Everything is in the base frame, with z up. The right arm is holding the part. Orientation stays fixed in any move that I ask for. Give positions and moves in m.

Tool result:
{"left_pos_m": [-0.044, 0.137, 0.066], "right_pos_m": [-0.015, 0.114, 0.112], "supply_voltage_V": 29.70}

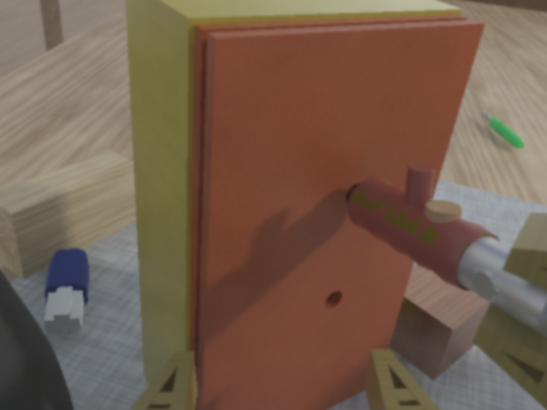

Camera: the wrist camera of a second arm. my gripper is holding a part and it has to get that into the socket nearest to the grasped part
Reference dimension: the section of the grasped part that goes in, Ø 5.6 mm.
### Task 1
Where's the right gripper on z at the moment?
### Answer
0.112
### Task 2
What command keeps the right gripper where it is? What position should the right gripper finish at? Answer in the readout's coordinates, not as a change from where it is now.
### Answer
[-0.015, 0.114, 0.112]
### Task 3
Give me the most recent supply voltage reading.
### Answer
29.70 V
